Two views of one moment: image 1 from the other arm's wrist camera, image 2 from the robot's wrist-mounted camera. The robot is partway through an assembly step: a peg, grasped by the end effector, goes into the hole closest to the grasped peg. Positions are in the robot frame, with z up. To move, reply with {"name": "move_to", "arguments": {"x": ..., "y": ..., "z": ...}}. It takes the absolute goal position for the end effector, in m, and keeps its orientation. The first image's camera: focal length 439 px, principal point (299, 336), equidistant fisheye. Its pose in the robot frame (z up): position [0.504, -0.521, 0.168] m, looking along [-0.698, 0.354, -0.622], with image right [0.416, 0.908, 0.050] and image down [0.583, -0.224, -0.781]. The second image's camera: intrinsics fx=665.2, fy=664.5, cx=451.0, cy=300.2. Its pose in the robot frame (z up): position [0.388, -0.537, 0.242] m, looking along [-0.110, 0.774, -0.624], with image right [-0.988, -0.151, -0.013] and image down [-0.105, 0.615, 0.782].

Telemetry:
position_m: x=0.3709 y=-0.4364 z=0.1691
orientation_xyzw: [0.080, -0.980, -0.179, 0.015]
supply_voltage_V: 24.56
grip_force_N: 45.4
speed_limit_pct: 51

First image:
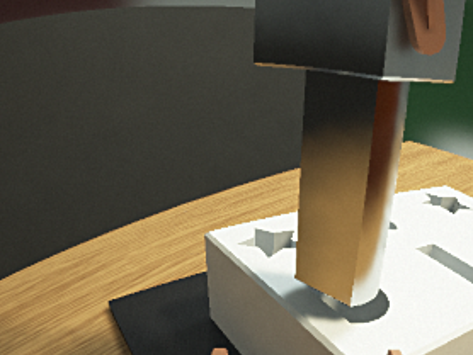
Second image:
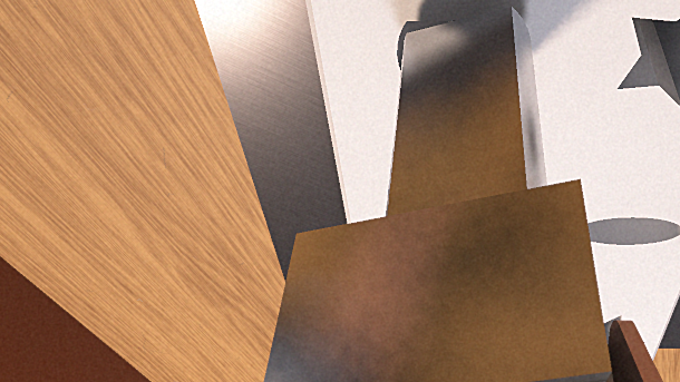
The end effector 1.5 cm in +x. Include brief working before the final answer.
Now at x=0.3709 y=-0.4364 z=0.1691
Move by x=0.0150 y=0.0000 z=0.0000
x: 0.3709 + 0.0150 = 0.3859
y: -0.4364 + 0.0000 = -0.4364
z: 0.1691 + 0.0000 = 0.1691
=> {"name": "move_to", "arguments": {"x": 0.3859, "y": -0.4364, "z": 0.1691}}
